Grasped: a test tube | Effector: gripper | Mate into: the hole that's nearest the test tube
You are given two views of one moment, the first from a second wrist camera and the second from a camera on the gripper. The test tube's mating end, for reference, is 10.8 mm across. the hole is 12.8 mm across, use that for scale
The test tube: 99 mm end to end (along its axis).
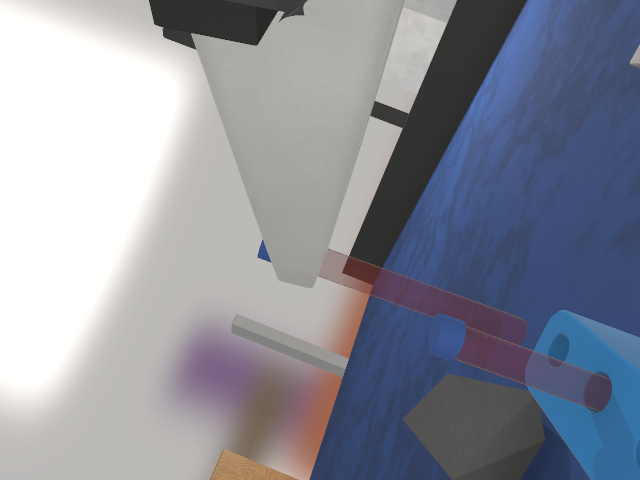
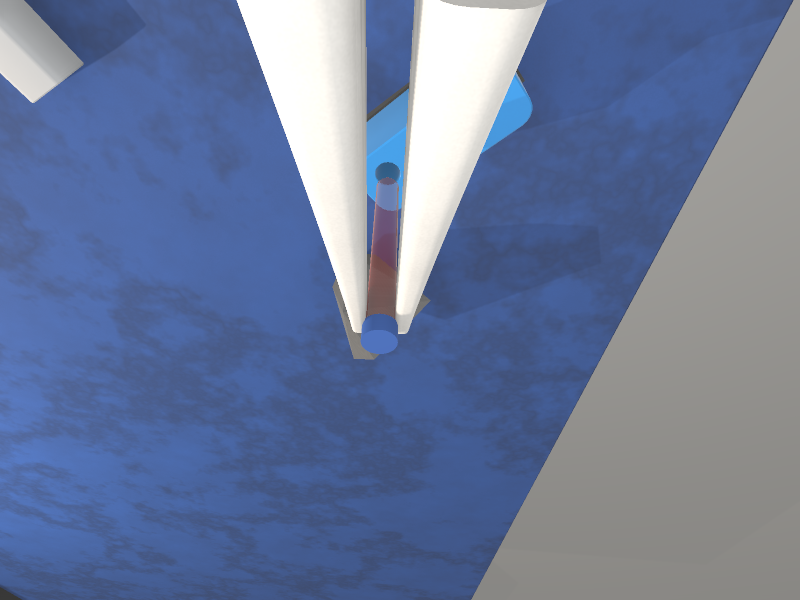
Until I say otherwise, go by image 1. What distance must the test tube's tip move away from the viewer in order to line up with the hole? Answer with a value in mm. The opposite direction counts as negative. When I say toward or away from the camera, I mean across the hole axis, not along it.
1.8
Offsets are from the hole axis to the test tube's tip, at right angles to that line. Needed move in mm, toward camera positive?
-1.8 mm
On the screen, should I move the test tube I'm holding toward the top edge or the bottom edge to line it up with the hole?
bottom
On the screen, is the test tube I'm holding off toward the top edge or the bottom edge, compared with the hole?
top
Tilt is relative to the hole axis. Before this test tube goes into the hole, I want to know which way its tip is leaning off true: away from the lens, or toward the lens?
Toward the lens
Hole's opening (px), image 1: (557, 350)
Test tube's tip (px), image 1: (520, 333)
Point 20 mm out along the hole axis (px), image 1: (507, 332)
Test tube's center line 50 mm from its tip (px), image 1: (391, 286)
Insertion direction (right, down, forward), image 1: [0.94, 0.34, 0.05]
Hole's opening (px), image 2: (387, 174)
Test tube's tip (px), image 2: (387, 186)
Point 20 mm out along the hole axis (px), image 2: (387, 194)
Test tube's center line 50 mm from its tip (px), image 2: (384, 251)
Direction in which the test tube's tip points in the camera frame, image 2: [0.01, -0.70, 0.71]
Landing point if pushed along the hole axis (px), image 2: (388, 170)
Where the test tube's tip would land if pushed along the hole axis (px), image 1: (561, 348)
